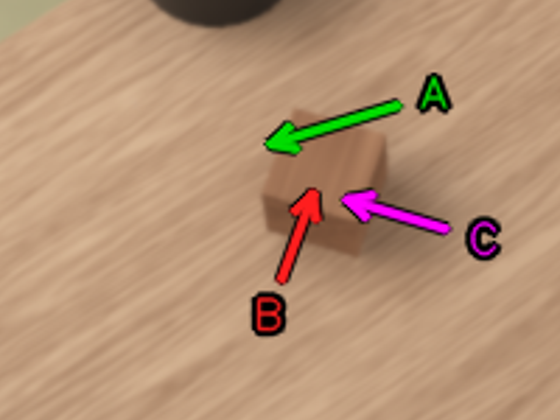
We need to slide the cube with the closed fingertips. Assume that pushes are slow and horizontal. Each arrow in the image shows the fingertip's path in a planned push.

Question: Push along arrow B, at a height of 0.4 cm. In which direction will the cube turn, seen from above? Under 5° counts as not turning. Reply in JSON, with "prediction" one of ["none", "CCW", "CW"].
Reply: {"prediction": "CW"}
